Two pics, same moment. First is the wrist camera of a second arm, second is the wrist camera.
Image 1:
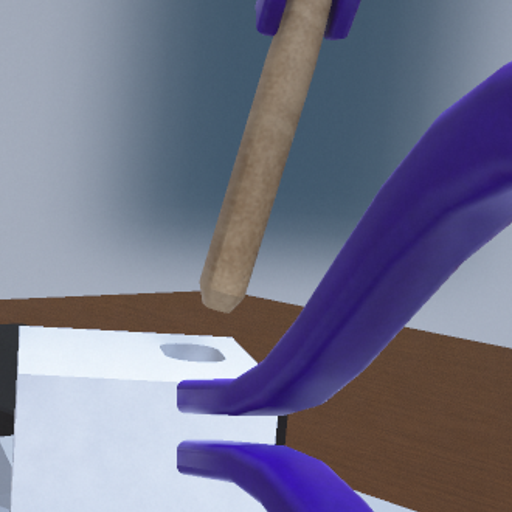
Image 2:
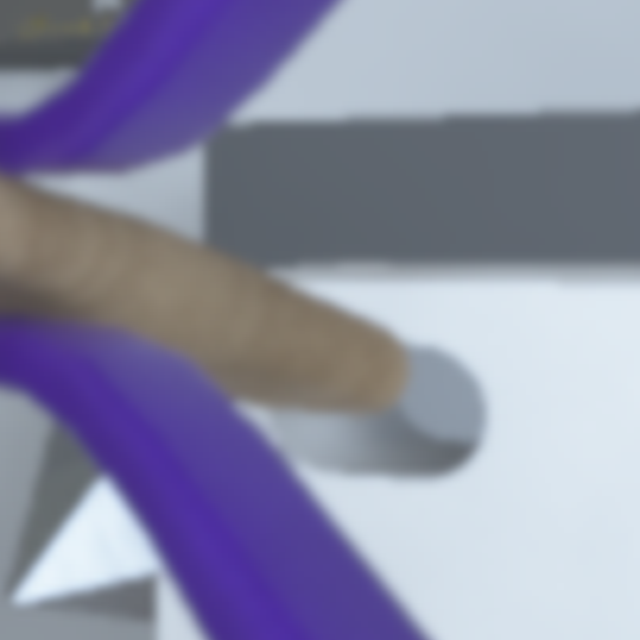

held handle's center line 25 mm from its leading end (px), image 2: (219, 328)
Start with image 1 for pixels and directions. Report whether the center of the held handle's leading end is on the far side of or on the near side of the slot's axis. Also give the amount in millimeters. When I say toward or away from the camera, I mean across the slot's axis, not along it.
1 mm to the far side
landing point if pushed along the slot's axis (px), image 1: (211, 353)
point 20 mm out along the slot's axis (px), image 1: (200, 254)
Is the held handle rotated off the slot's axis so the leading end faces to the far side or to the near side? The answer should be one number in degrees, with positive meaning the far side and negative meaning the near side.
-2
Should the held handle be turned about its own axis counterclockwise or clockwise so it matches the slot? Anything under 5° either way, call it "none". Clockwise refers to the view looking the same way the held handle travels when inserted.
none
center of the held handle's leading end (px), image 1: (215, 307)
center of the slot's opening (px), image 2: (374, 409)
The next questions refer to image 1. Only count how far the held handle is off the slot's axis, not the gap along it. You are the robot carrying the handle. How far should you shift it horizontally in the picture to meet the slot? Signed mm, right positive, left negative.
-4 mm
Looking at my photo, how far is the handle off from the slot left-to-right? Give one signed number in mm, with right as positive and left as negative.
+4 mm
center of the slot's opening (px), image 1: (192, 352)
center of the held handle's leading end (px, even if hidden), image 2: (334, 372)
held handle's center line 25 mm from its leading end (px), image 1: (252, 188)
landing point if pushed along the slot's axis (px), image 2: (371, 365)
